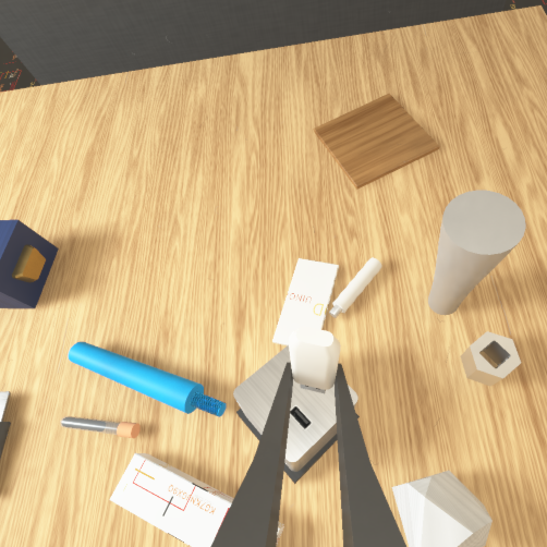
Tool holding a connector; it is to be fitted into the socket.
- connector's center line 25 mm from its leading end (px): (314, 366)
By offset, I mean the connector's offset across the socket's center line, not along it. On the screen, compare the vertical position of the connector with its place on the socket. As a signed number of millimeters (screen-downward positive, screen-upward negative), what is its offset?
-7 mm
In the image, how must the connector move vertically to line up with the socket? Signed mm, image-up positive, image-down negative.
-7 mm
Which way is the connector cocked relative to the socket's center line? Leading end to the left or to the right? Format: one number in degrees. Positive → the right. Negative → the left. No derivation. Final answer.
0
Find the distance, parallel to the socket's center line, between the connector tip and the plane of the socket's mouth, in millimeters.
Unclear from nearly end-on: roughly 14 to 35 mm. A look from the side would help.
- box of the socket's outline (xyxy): [289, 405, 311, 429]
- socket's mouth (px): (300, 417)
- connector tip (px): (313, 386)
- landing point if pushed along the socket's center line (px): (313, 404)
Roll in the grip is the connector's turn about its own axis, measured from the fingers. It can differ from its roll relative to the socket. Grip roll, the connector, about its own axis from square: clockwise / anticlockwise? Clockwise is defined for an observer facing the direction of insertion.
clockwise
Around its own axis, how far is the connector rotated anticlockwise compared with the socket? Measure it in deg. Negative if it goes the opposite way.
33
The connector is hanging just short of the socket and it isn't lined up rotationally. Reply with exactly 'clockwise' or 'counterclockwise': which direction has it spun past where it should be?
counterclockwise
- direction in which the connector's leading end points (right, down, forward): [-0.01, 0.50, 0.87]
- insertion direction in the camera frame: [-0.01, 0.50, 0.87]
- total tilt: 0°
